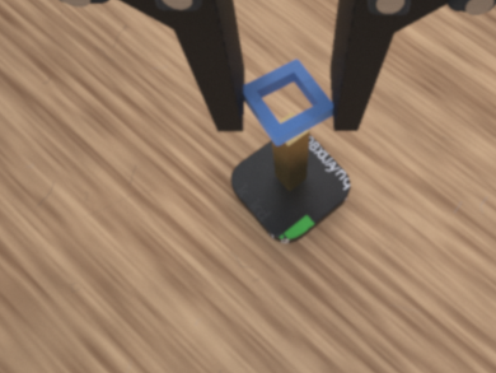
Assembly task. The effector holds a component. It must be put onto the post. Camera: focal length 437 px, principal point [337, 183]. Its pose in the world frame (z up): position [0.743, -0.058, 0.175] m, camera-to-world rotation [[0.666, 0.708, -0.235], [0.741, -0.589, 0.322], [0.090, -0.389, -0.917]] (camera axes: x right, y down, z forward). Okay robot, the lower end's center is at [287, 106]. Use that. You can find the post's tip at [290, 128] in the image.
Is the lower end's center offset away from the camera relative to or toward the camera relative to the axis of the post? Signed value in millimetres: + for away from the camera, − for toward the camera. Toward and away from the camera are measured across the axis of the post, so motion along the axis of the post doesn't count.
-7.8
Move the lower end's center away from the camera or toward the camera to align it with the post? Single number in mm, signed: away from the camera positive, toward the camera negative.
+7.8
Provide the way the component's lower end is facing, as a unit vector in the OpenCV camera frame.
[-0.09, 0.39, 0.92]
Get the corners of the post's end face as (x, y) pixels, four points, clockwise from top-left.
[270, 127], [292, 112], [309, 130], [288, 146]
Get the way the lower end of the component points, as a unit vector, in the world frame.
[0.00, 0.00, -1.00]
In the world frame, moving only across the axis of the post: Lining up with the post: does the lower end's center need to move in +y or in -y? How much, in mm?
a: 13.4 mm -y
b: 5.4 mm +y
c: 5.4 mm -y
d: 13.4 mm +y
b
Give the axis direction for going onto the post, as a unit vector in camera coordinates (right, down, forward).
[-0.09, 0.39, 0.92]
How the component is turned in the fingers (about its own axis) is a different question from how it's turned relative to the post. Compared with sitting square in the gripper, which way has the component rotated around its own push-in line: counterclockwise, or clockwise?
It has rotated counterclockwise, by 32 degrees.
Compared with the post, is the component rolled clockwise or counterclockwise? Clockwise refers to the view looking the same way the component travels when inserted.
Clockwise
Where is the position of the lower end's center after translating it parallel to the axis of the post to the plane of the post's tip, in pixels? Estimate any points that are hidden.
[288, 149]
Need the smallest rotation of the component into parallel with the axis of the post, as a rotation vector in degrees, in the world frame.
[0, 0, 0]
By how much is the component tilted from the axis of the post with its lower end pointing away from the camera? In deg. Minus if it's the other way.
0
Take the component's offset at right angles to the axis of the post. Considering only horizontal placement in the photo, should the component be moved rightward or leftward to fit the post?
It should be moved rightward.
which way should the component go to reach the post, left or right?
right
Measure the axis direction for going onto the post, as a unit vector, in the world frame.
[0.00, 0.00, -1.00]
